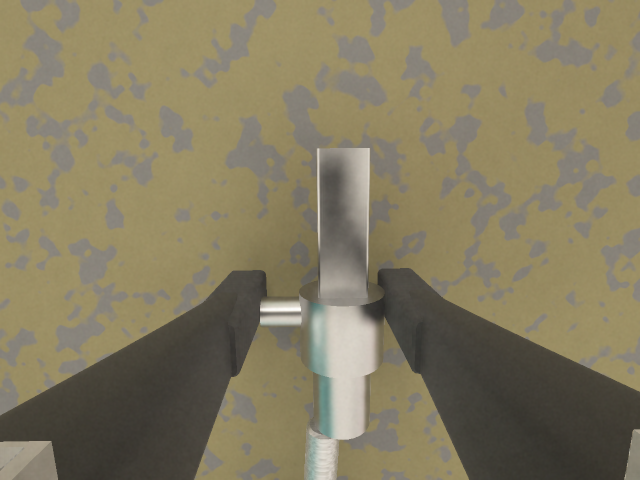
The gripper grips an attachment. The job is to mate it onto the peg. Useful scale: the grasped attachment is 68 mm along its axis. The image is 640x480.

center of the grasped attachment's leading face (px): (341, 419)
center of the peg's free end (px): (323, 424)
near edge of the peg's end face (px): (322, 434)
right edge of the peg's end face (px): (337, 425)
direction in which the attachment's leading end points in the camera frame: [0.01, 0.98, 0.18]
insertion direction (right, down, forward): [-0.05, 0.98, 0.18]
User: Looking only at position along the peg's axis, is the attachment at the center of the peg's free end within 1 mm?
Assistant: yes
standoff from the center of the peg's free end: 0.6 mm
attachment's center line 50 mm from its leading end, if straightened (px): (354, 231)
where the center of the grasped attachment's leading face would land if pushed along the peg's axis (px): (341, 421)
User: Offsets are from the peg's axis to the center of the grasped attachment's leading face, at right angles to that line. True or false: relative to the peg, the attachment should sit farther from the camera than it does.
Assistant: False
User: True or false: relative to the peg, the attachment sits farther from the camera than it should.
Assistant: True
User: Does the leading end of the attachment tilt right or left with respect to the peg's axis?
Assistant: right
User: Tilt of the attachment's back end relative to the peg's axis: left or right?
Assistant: left
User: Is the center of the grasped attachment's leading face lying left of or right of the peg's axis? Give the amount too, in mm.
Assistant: right, 4.6 mm
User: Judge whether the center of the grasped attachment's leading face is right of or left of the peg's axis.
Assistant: right
